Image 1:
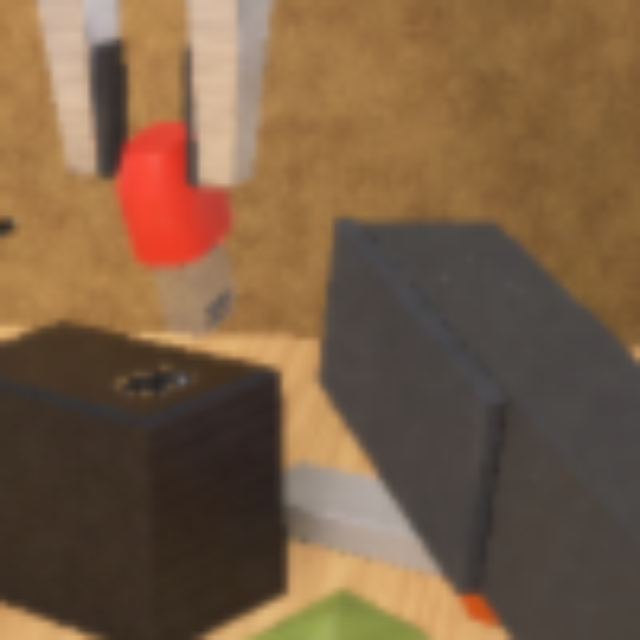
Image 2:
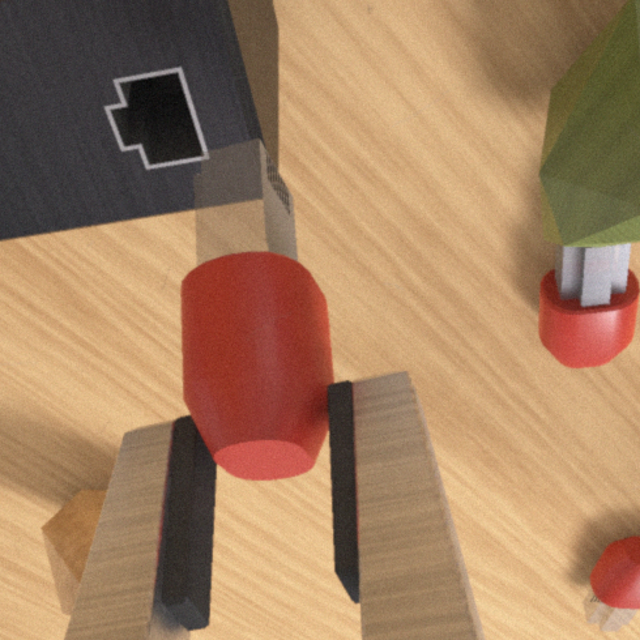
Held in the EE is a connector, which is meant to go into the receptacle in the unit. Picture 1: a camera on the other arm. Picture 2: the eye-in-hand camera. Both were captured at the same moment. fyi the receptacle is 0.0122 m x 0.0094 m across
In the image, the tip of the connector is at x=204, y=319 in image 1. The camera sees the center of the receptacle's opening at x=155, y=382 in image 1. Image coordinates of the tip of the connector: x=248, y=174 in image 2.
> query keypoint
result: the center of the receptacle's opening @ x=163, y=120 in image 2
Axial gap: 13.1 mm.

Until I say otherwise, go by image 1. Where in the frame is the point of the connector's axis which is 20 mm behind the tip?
x=177, y=213
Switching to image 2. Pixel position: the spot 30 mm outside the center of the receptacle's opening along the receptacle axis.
x=141, y=296
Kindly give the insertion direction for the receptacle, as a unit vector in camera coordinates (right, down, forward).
[0.00, -0.76, 0.65]
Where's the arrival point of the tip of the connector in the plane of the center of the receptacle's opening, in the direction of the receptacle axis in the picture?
x=250, y=104
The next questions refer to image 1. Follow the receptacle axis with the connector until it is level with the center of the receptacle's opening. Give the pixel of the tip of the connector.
x=206, y=394
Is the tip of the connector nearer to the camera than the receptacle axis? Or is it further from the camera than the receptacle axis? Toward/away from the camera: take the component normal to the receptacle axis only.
Nearer
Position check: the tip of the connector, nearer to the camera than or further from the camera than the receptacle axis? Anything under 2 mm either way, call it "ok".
Nearer
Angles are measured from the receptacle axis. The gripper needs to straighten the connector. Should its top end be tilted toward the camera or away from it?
away
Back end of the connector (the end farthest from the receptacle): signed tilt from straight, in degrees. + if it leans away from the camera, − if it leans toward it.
-13°
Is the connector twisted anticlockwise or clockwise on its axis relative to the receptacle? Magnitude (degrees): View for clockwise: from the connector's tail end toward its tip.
7 degrees anticlockwise
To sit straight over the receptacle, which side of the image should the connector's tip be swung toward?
Left
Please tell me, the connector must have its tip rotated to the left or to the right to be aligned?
To the left.
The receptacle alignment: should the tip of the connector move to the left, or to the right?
Left
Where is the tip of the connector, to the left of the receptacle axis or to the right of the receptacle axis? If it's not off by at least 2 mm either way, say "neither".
Right
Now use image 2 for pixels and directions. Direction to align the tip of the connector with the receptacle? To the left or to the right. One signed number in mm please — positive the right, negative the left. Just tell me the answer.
-10.3
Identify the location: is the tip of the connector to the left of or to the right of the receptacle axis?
Right
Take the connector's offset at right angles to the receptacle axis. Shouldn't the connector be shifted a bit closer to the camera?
No
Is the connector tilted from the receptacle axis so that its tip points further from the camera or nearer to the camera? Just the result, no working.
Nearer
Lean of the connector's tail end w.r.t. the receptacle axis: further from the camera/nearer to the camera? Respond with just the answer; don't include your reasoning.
Further
